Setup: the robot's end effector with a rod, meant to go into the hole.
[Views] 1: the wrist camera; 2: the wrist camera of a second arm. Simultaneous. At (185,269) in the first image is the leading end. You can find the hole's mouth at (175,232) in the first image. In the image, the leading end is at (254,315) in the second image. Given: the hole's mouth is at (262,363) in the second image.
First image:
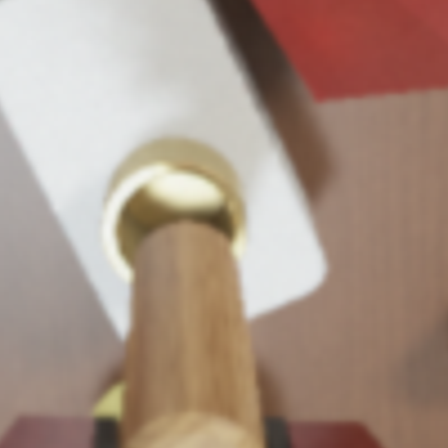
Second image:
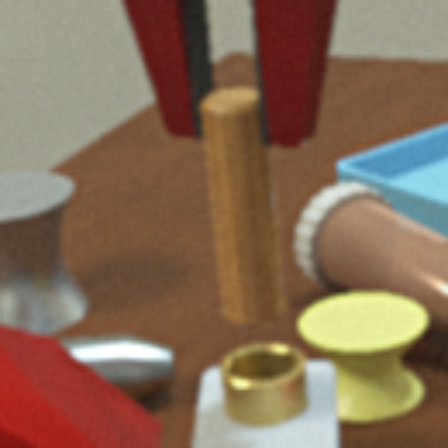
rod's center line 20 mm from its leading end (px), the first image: (187,339)
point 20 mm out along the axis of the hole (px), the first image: (176,294)
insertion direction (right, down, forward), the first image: [-0.01, -0.33, 0.94]
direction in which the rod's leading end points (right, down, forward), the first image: [-0.01, -0.32, 0.95]
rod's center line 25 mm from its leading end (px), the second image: (244,210)
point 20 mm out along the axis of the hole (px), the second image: (255,282)
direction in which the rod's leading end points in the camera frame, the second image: [0.05, 0.88, 0.48]
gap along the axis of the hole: 11.6 mm
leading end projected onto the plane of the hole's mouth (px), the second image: (258,362)
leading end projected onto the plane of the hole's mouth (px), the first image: (184,235)
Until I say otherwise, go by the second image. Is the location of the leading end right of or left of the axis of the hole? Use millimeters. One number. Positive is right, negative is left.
-0.9
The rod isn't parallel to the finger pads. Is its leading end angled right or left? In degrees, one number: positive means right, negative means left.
0
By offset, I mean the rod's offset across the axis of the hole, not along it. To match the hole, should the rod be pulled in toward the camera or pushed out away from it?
Pulled in
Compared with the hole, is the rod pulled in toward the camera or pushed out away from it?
Pushed out
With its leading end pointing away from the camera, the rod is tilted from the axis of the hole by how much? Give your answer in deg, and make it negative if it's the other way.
+1
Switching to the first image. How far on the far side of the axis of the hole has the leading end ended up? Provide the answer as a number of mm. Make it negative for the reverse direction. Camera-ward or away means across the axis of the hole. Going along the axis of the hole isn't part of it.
+0.5
